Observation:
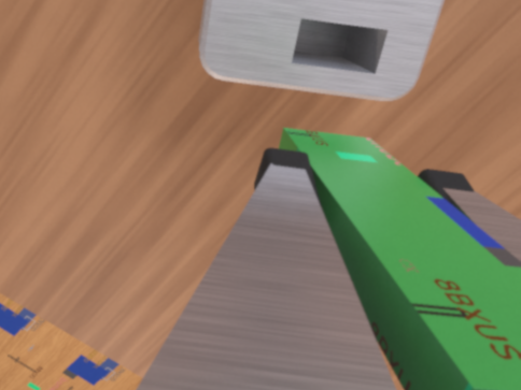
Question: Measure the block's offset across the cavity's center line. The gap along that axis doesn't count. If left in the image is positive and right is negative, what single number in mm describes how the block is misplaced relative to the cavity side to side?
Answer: +12.6 mm

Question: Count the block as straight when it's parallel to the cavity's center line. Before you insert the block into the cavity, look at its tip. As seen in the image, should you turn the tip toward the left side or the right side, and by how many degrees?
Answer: The right side, 3 degrees

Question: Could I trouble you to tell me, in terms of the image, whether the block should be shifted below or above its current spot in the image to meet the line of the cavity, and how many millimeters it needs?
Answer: Above, 20.0 mm

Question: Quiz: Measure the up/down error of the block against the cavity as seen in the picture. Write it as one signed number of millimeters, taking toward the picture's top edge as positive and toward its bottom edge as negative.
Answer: -20.0 mm

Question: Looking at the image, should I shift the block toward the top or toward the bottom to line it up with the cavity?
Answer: Shift it toward the top of the image.
